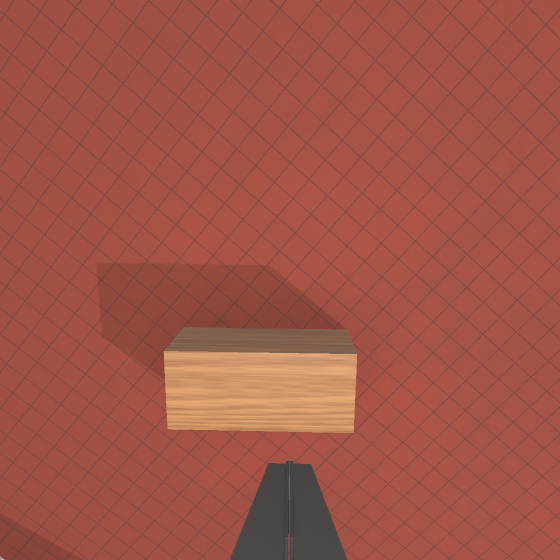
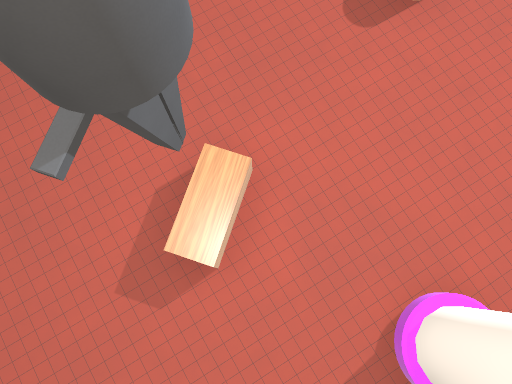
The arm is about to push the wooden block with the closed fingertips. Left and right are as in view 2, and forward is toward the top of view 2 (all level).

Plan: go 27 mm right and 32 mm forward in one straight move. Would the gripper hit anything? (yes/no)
no
